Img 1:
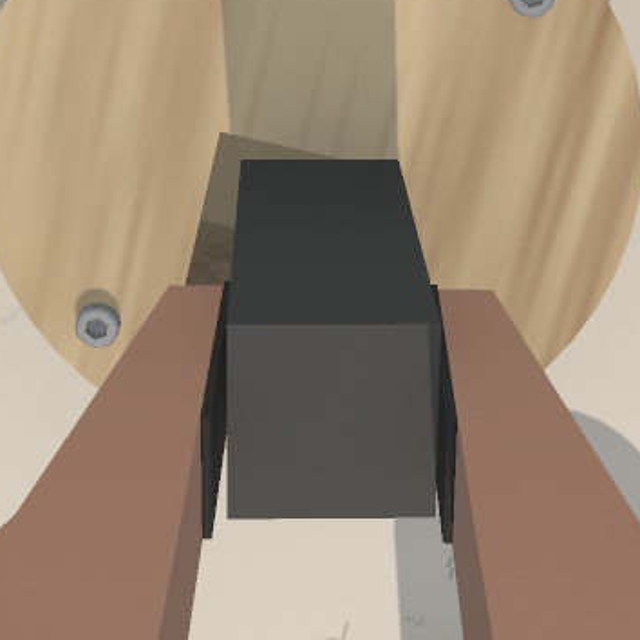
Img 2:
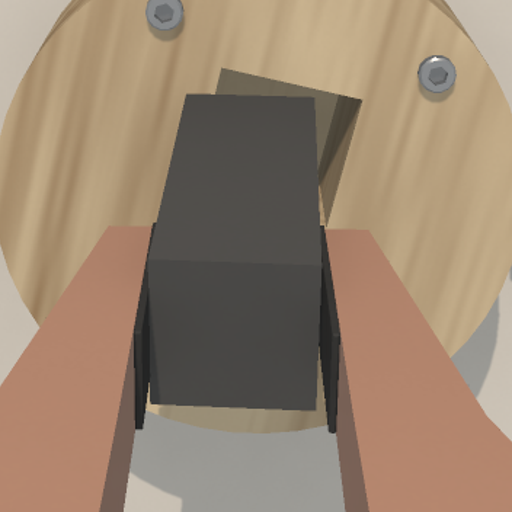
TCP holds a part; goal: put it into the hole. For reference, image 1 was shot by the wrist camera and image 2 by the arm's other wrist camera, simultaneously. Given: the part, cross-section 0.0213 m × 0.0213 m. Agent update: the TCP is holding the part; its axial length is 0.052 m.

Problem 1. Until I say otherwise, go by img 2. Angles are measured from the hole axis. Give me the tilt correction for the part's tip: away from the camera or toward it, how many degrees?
Away from the camera, 3.1°

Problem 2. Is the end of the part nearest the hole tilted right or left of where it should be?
right

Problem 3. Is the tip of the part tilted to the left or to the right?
The tip is tilted to the right.

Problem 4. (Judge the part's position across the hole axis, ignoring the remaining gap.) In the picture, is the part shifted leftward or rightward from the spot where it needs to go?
It's shifted leftward.

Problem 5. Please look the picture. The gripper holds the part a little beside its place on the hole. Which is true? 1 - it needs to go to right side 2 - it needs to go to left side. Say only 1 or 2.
1

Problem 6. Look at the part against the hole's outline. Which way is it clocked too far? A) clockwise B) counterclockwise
B

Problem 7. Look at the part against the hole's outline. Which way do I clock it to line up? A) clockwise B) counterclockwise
A

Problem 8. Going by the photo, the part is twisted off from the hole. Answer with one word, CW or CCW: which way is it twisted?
CCW
